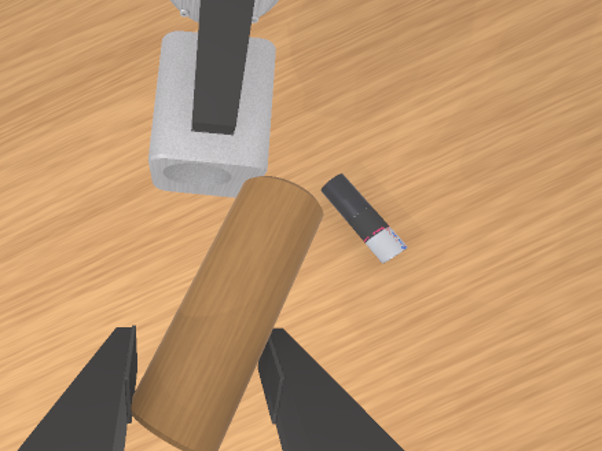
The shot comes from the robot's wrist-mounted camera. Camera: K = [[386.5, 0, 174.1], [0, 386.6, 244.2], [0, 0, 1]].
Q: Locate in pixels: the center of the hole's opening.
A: (197, 175)
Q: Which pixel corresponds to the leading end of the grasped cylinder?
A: (283, 198)
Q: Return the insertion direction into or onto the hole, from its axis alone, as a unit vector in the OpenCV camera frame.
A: [0.10, -0.98, 0.14]
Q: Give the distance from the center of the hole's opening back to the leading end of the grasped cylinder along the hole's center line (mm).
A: 19.7 mm
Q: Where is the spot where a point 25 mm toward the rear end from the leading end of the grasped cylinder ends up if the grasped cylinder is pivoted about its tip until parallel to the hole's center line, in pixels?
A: (278, 273)
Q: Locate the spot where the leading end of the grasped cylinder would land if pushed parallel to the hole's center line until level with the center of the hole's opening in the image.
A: (286, 142)
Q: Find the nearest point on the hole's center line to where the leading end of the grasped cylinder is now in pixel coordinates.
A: (192, 218)
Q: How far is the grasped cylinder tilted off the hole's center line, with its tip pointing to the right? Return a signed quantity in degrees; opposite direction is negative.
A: 21
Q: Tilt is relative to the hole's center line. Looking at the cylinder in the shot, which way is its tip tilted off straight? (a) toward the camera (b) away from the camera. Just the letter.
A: b
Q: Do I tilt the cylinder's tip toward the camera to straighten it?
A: Yes.
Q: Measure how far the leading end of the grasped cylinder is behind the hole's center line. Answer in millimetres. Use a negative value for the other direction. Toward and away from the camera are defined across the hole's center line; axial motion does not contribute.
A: -39.6
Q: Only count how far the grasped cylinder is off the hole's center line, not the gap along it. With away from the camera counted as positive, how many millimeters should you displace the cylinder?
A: 39.6 mm
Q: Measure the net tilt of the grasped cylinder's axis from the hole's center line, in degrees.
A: 23°
